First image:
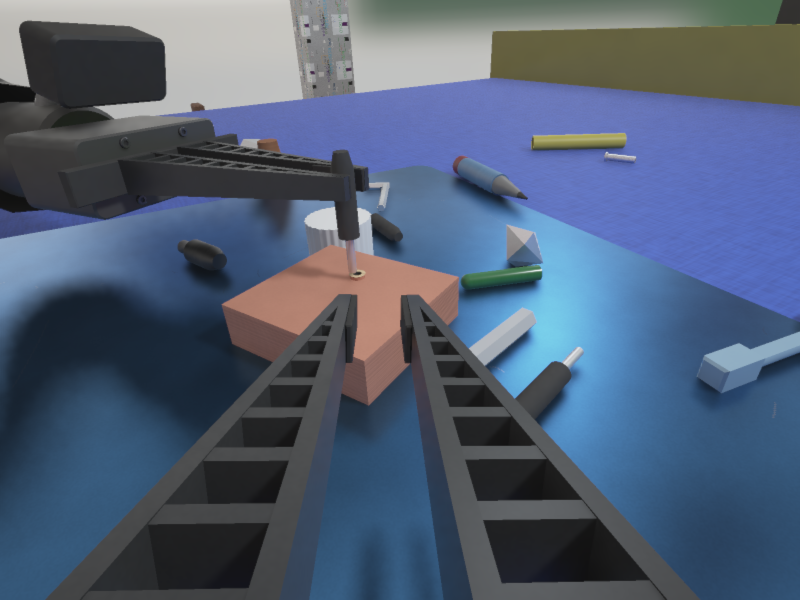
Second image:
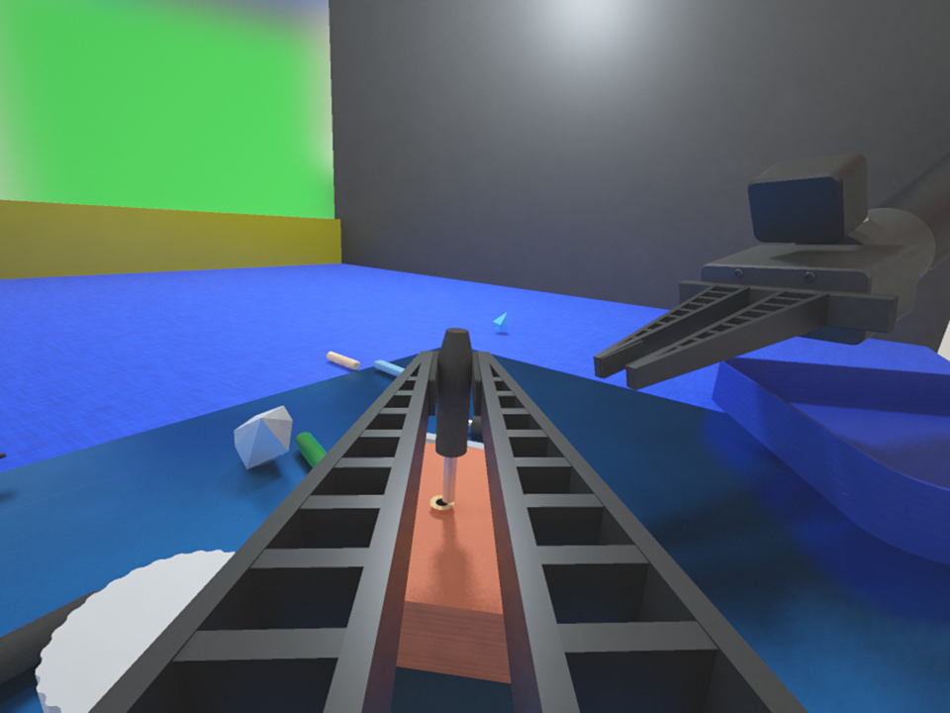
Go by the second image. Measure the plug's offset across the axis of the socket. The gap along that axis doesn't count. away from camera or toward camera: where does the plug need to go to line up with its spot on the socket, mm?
away from camera, 1.1 mm
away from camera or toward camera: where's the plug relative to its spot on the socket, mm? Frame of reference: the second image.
toward camera, 1.1 mm
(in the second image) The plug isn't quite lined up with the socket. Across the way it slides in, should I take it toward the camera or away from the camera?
away
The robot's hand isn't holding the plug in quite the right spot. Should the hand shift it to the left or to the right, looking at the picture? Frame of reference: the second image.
It should shift it to the left.
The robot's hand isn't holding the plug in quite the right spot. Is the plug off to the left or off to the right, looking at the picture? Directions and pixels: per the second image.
It's off to the right.
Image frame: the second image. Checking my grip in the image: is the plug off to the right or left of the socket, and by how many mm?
Right, 2.0 mm
